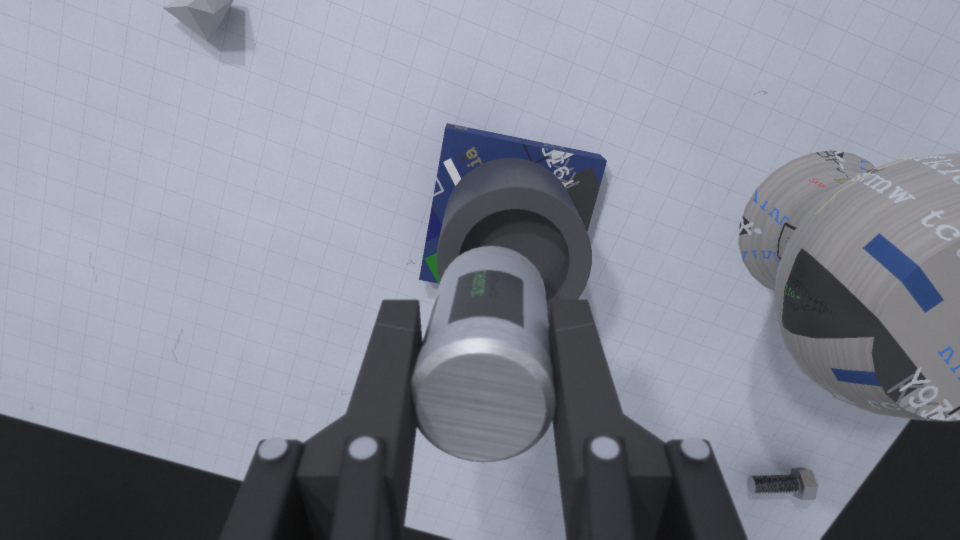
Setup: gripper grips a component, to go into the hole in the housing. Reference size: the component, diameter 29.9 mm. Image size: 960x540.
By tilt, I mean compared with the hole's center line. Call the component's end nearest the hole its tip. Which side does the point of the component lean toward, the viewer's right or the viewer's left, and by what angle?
The viewer's right, 3°
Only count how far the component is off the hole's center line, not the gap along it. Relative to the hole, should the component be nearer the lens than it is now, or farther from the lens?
Nearer
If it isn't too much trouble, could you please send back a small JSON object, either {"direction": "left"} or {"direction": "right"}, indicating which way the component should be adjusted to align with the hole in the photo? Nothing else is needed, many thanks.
{"direction": "right"}
